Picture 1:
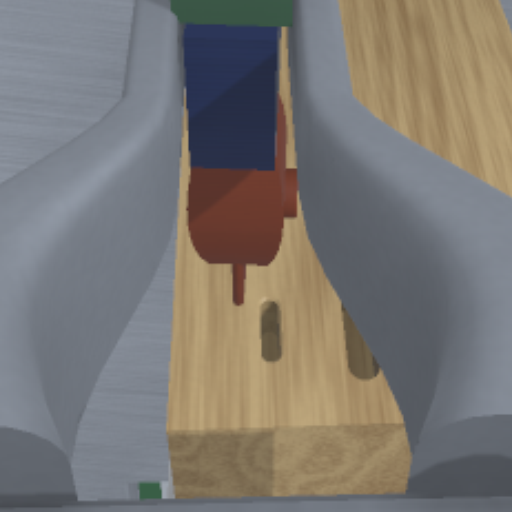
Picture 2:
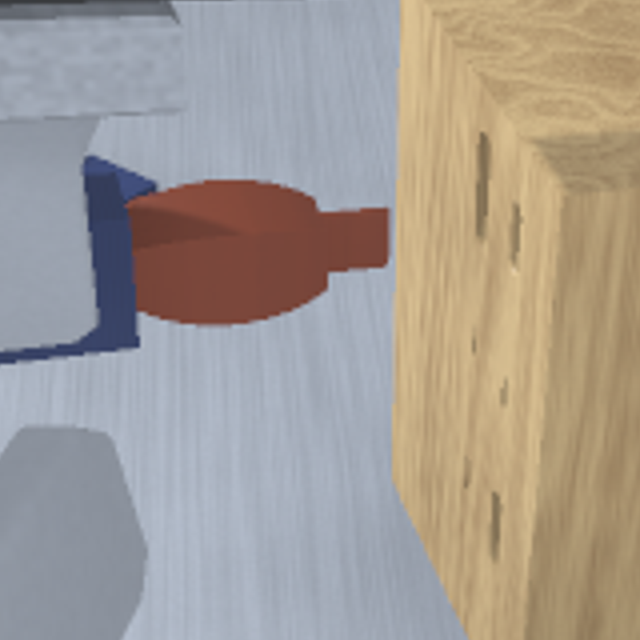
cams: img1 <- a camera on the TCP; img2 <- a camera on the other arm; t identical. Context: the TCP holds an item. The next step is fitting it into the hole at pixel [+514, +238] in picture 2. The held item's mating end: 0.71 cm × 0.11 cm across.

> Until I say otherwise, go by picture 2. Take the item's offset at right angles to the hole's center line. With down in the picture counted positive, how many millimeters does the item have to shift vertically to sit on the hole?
1.6 mm

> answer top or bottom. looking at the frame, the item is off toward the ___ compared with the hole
top

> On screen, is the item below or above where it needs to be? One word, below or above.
above

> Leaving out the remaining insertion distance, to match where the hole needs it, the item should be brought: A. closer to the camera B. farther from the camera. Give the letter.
B

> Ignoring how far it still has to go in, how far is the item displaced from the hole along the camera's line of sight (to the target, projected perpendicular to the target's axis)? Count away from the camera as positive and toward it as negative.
-4.8 mm
